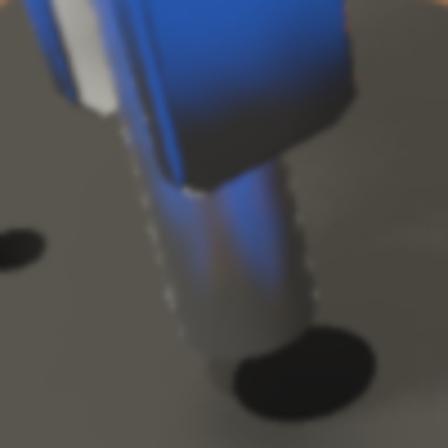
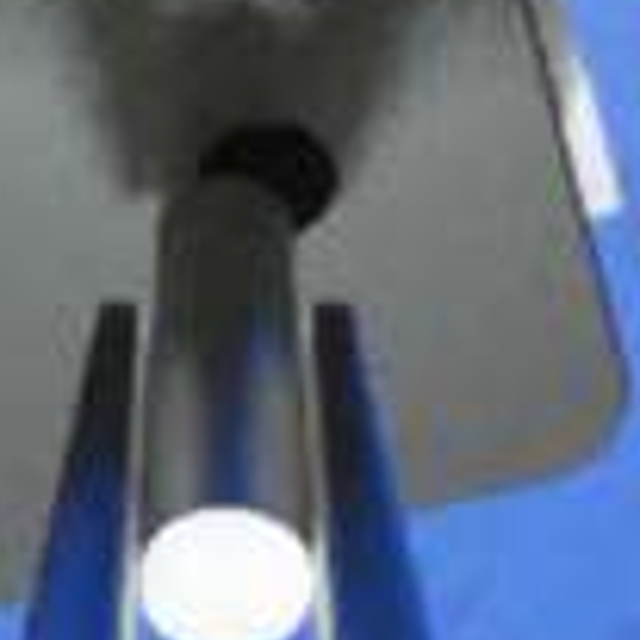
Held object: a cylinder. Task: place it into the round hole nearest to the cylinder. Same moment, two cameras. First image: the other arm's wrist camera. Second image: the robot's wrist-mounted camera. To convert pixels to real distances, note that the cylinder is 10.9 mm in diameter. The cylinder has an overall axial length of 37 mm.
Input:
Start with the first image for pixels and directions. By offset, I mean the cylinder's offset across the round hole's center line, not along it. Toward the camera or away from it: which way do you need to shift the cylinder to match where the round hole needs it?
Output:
Toward

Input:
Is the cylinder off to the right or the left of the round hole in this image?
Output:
The left

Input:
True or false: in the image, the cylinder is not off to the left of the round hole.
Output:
False

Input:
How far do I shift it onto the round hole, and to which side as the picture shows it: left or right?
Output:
3.1 mm to the right
